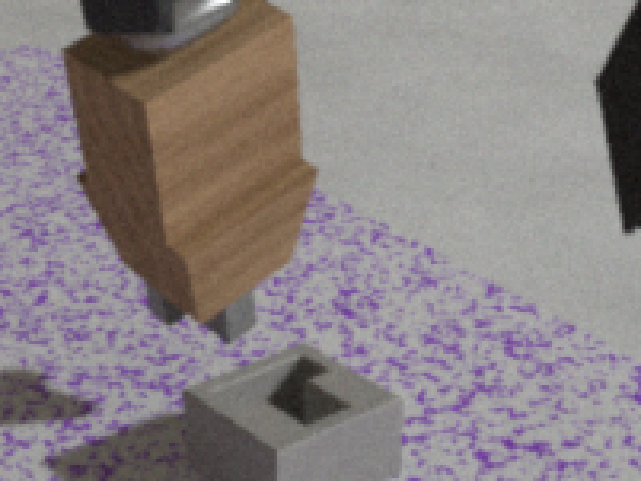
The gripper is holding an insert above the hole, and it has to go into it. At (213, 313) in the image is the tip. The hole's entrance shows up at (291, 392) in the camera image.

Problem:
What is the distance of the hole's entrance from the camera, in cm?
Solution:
26.8 cm
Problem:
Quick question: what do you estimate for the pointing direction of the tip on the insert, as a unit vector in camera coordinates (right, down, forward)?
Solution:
[0.12, 0.72, 0.68]
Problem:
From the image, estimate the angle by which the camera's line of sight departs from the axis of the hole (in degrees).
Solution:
60°
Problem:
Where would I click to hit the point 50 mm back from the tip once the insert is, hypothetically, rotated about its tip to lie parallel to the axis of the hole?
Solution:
(200, 88)
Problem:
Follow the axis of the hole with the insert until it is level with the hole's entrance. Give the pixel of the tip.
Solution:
(213, 327)
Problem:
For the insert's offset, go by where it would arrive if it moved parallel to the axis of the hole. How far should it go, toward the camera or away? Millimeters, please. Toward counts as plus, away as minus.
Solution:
+29 mm
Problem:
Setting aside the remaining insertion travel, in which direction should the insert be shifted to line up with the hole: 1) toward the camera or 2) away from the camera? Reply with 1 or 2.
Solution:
1
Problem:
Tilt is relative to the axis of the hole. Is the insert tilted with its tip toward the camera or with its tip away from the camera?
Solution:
It's tilted 20° with its tip away from the camera.
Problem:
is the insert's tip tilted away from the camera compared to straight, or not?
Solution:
yes
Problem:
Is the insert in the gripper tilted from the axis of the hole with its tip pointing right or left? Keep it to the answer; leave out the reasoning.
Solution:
Right
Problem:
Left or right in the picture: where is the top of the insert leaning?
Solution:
Left
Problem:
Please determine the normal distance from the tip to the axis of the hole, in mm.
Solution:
33 mm
